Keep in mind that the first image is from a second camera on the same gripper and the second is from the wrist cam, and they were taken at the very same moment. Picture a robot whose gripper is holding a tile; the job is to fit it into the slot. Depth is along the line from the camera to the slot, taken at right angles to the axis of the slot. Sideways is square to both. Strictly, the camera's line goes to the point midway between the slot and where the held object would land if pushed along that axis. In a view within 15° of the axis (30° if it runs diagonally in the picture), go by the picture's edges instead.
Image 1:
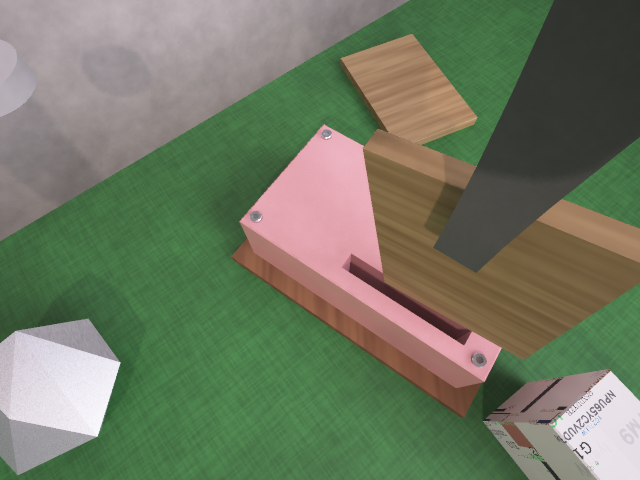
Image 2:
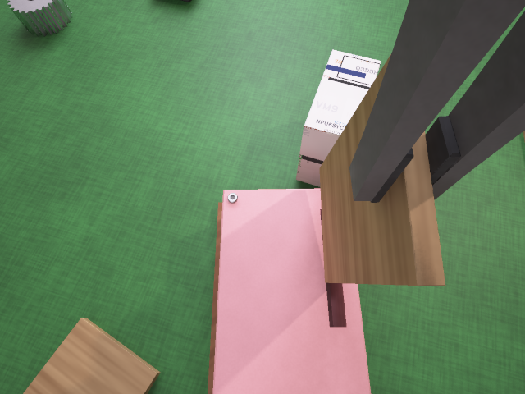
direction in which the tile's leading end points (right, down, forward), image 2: [-0.05, 0.24, 0.97]
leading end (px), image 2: [328, 223]
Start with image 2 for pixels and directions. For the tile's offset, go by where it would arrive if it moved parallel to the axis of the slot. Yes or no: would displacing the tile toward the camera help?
Yes
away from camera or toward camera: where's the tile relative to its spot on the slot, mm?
away from camera, 13.4 mm
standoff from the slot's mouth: 9.2 mm
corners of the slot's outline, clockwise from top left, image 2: [320, 209], [334, 209], [346, 327], [329, 327]
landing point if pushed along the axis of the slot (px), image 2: [325, 229]
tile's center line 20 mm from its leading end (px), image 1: [458, 294]
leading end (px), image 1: [452, 311]
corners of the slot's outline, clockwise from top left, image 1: [351, 253], [473, 329], [464, 345], [341, 267]
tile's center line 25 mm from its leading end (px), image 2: [343, 212]
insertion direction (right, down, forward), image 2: [0.02, 0.40, 0.92]
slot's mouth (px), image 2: [332, 263]
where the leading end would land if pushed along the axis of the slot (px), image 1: [445, 317]
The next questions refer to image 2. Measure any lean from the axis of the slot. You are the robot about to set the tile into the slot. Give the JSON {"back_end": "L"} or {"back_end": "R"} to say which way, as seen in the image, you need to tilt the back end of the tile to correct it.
{"back_end": "L"}
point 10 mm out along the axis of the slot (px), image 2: [336, 258]
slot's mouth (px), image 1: [404, 297]
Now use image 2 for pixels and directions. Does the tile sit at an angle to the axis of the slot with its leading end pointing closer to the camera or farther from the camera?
farther
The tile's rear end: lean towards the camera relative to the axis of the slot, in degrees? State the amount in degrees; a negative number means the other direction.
6
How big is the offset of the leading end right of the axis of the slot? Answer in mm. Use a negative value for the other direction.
-11.4
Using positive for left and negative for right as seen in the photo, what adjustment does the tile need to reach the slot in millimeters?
-11.4 mm
